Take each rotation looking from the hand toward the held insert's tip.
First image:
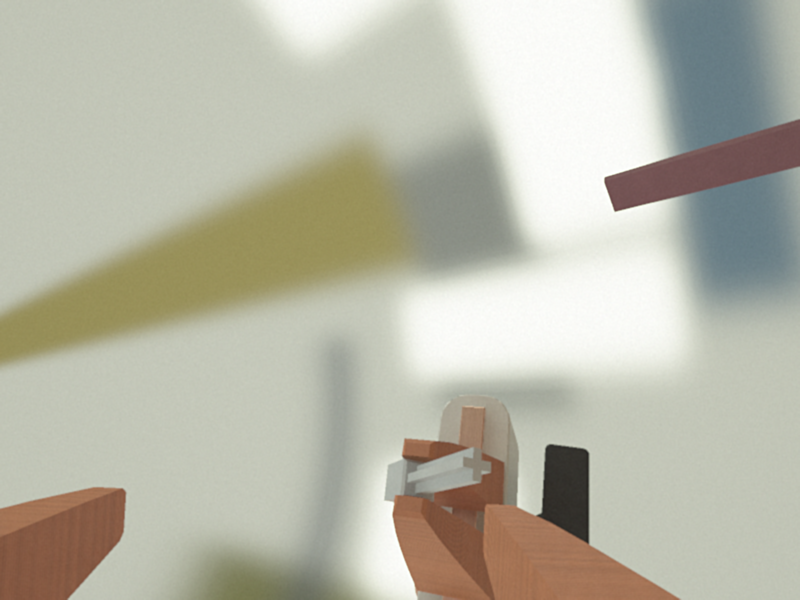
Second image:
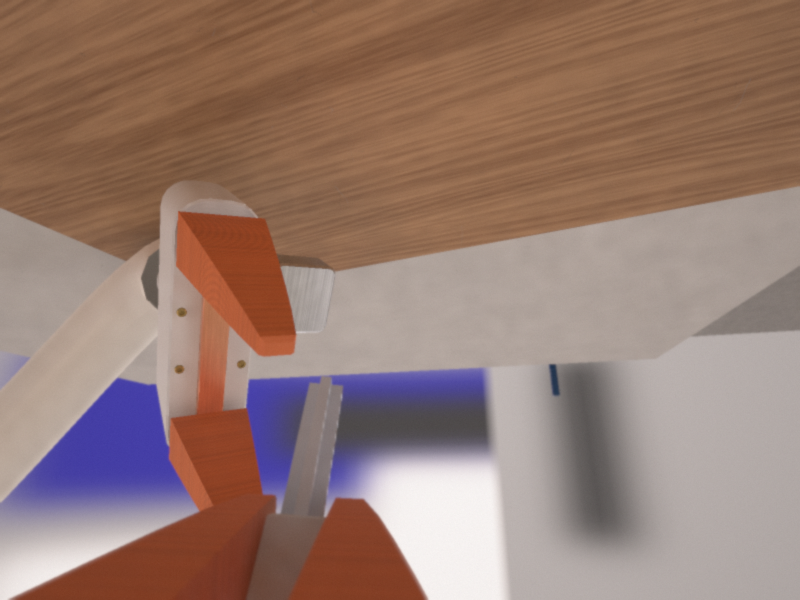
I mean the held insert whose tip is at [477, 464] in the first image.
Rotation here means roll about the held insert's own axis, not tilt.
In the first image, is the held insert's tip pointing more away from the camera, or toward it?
Toward

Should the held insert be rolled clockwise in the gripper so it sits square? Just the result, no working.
No

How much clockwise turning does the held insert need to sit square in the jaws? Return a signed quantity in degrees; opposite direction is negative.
-4
